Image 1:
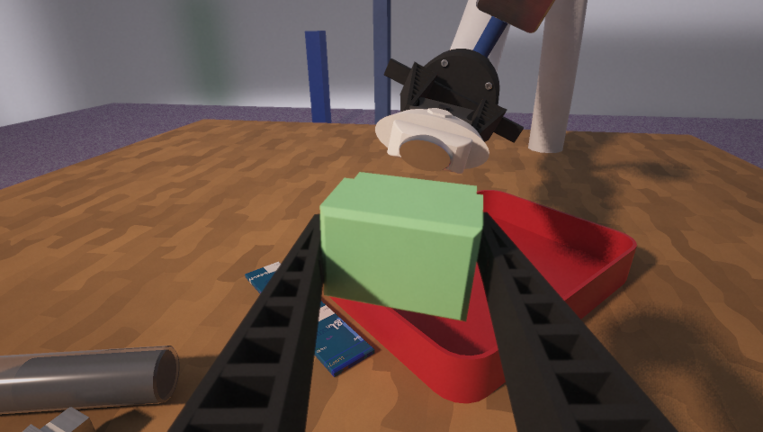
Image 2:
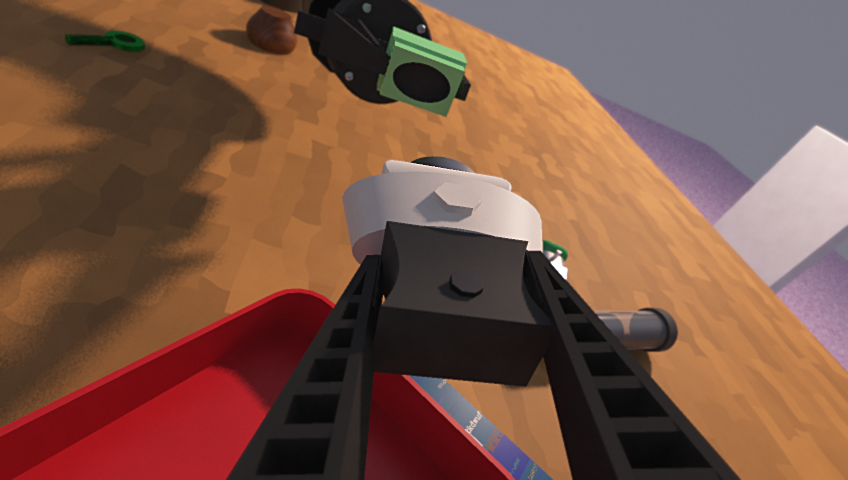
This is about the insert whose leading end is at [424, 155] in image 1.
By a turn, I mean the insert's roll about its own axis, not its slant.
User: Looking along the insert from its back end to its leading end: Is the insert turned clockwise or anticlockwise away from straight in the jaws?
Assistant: Clockwise
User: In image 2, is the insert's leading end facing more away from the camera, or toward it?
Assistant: Away
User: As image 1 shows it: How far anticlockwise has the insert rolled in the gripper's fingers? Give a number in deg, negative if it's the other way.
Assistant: 13.0
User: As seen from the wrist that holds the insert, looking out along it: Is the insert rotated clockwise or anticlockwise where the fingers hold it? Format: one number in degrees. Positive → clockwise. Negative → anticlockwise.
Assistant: 13.0
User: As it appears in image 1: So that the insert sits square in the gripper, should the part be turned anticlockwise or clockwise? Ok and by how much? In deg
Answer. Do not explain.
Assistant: Clockwise, 13.0°
